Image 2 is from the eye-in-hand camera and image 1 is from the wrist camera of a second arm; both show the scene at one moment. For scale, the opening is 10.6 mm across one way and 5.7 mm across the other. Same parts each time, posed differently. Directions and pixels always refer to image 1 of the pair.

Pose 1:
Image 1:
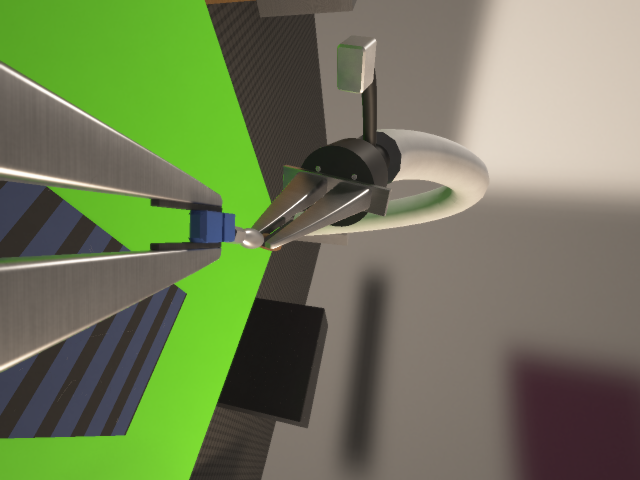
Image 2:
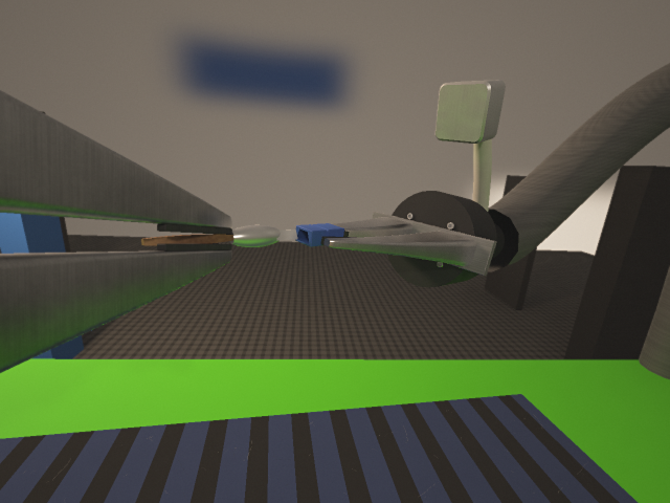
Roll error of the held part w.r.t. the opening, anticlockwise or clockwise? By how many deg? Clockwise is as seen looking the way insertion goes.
14° anticlockwise

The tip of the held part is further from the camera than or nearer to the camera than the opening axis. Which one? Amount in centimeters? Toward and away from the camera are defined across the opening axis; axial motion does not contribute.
0.0 cm

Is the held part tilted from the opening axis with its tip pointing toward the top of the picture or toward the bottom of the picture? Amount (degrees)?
6° up

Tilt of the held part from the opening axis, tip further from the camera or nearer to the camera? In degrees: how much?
0°

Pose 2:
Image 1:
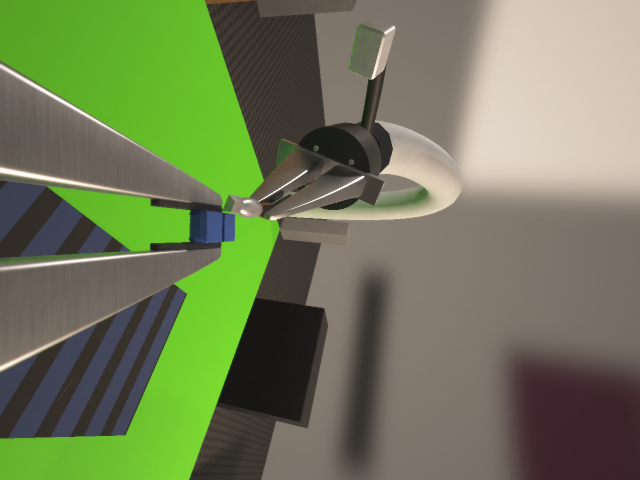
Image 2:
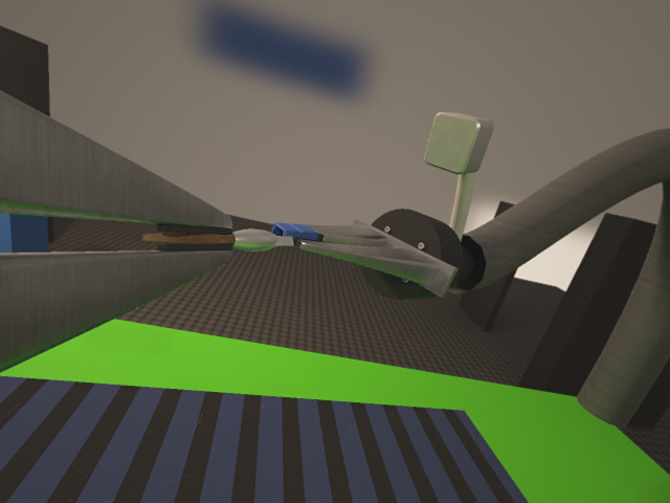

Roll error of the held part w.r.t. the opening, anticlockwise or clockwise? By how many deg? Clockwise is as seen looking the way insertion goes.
24° anticlockwise

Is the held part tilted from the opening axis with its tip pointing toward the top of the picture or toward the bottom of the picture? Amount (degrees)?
0°

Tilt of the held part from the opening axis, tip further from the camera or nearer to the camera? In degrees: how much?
0°

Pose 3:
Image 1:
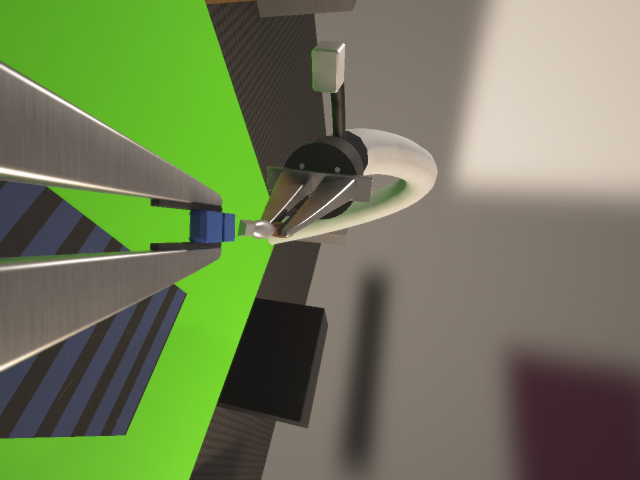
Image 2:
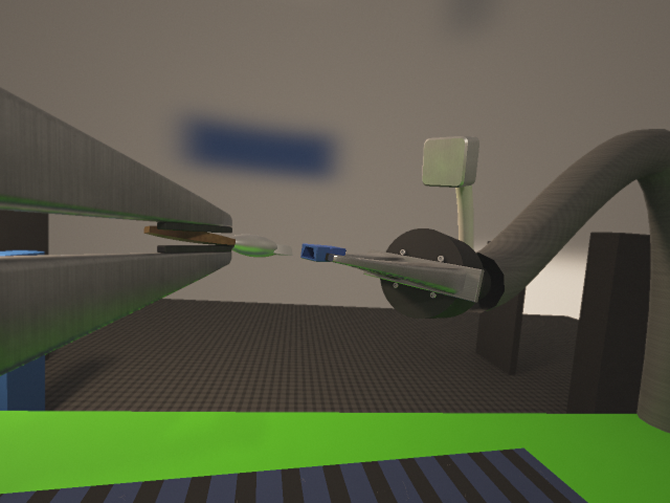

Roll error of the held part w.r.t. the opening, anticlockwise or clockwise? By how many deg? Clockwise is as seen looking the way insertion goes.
10° anticlockwise

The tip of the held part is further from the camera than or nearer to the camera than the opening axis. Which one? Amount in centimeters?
0.0 cm

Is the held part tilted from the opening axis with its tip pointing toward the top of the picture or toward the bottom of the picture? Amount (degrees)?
0°

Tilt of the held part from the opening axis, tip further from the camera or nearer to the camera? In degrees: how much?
4° further

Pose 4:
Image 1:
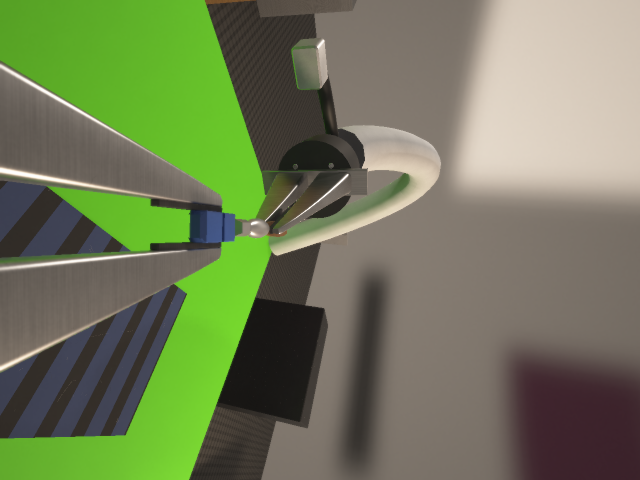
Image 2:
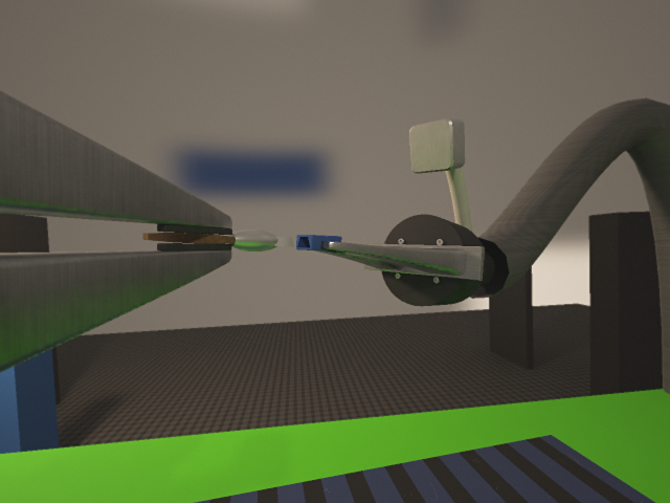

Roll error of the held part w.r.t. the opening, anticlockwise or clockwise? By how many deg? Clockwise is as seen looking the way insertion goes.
0°

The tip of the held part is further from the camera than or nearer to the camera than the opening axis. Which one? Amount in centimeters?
0.0 cm

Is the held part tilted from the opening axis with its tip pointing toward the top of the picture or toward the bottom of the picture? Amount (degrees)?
0°

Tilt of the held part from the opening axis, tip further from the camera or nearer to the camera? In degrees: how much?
1° further
